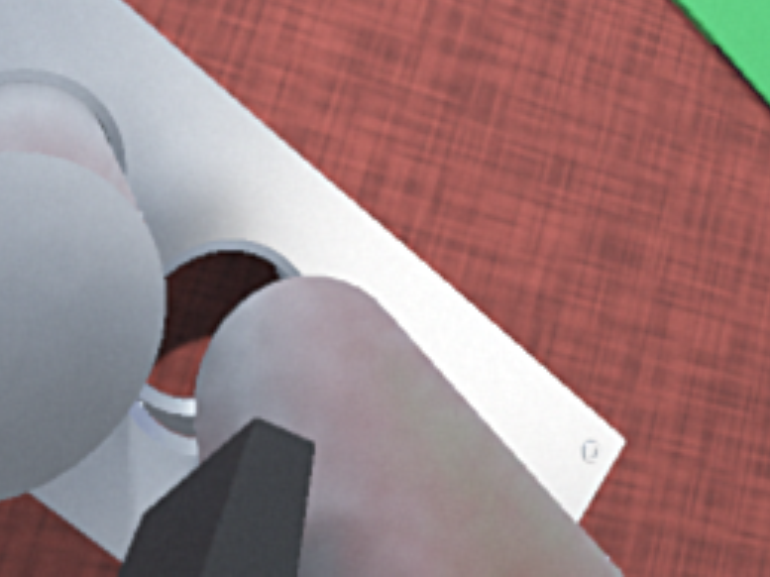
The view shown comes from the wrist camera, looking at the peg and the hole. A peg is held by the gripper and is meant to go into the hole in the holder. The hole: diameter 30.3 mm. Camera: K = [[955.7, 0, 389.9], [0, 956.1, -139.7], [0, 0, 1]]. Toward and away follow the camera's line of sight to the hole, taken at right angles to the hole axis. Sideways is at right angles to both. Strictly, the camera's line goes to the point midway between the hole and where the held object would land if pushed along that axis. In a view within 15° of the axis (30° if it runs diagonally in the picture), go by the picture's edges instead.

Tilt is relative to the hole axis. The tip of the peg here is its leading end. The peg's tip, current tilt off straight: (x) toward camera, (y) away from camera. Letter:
y

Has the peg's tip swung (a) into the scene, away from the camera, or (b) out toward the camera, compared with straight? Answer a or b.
a

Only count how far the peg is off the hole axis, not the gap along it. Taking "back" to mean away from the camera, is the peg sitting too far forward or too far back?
too far forward

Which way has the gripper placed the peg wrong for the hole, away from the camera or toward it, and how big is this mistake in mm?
Toward the camera, 2.6 mm.

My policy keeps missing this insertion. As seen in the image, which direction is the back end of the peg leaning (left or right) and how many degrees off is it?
Left, 3.9 degrees

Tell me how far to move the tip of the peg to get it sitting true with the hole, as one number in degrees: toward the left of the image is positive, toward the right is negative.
3.9°

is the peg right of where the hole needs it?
yes

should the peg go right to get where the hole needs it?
no

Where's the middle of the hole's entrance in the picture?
[222, 345]

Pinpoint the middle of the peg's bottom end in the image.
[307, 393]

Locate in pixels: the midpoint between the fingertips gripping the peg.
[419, 562]

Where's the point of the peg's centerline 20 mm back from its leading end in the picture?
[333, 453]

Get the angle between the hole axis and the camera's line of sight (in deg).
21.3 deg

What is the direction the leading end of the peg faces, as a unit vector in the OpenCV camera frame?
[-0.23, 0.19, 0.95]

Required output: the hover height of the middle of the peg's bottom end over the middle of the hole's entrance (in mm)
38.2 mm

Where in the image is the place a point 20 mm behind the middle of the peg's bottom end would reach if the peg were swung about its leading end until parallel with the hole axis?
[352, 461]

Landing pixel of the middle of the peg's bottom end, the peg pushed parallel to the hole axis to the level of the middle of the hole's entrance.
[248, 306]

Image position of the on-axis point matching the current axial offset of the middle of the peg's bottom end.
[273, 444]
